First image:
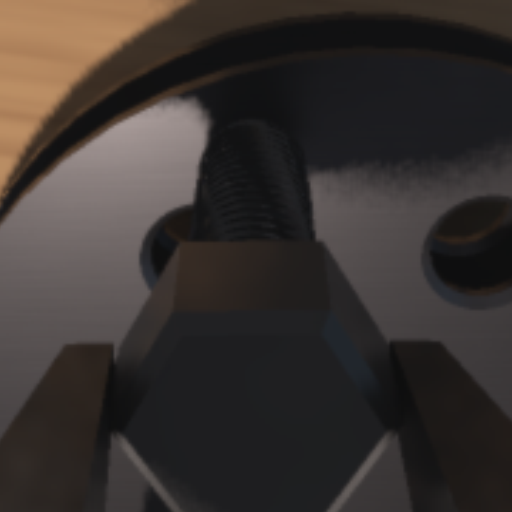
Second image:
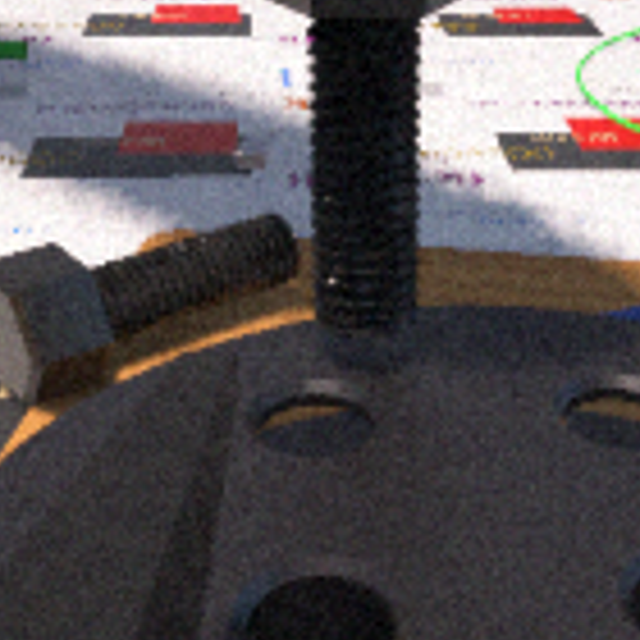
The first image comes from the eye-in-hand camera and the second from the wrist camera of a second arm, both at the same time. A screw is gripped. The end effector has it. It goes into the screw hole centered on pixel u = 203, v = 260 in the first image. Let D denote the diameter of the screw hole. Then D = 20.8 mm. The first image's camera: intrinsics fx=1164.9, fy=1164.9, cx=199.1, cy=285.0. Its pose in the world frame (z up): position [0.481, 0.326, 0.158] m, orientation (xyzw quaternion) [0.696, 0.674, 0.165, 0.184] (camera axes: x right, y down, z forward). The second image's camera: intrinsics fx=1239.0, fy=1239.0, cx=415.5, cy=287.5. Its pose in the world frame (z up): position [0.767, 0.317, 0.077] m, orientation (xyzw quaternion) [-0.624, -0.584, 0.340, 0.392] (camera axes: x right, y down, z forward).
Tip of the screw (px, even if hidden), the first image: (252, 169)
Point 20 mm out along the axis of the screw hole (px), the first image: (201, 312)
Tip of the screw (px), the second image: (365, 315)
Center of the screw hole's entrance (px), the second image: (316, 416)
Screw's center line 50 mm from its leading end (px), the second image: (364, 56)
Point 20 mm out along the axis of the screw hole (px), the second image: (315, 315)
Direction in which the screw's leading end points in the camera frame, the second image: [-0.01, 0.89, 0.46]
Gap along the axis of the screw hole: 8 mm
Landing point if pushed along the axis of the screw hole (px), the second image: (365, 350)
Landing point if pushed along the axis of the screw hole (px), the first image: (251, 153)
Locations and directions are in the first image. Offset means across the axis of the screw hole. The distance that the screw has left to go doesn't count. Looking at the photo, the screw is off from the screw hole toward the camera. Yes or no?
Yes
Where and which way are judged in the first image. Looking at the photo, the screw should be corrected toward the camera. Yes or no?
No
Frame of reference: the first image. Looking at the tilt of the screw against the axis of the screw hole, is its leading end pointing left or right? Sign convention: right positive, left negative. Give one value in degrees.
+1.2
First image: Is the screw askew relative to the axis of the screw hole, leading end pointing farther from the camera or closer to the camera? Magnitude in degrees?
Farther, 0.3 deg
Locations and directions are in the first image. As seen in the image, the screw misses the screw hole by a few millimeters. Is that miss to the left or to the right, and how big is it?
To the right, 9 mm
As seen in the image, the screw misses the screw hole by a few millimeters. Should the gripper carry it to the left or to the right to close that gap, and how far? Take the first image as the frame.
To the left, 9 mm
